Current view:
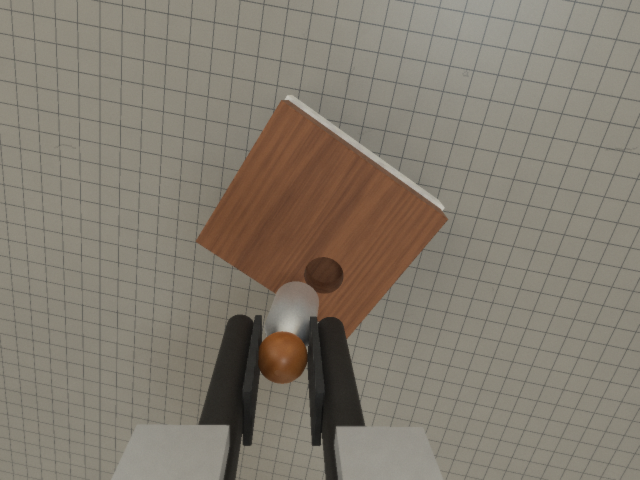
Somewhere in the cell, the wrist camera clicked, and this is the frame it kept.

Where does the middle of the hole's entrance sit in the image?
[323, 275]
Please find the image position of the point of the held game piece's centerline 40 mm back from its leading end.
[281, 360]
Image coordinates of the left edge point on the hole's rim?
[304, 270]
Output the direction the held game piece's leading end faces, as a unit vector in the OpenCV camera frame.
[0.09, -0.34, 0.94]
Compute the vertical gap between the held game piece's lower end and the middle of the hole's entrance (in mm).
27 mm
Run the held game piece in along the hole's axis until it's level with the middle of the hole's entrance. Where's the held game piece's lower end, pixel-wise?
[304, 274]
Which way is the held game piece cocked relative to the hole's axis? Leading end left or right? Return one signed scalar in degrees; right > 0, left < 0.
-1
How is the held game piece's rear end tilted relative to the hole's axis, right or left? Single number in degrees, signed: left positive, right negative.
-1
